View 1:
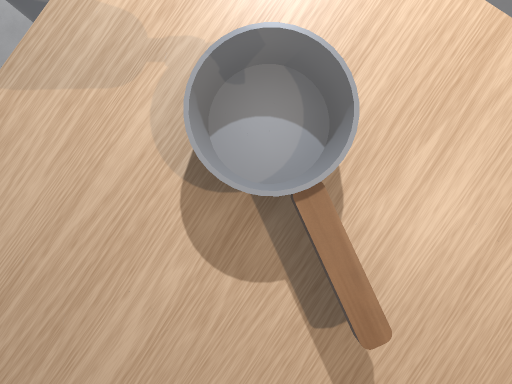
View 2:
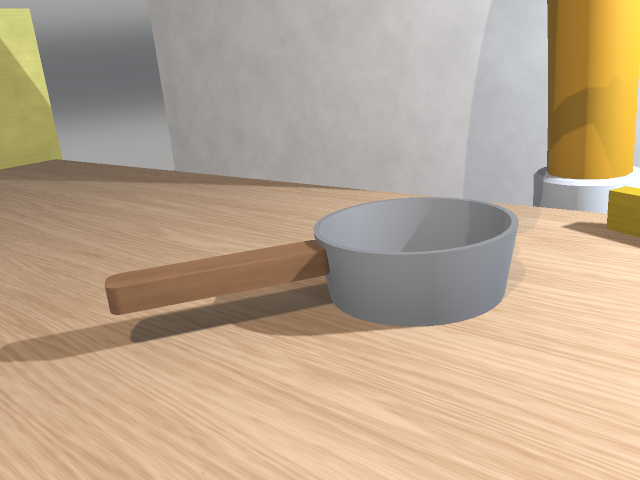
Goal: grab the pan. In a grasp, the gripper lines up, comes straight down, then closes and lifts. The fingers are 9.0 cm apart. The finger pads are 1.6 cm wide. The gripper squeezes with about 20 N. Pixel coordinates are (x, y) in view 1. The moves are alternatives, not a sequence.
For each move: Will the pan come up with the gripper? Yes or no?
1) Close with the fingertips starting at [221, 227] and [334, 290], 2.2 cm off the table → No
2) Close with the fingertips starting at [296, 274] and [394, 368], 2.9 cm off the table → No
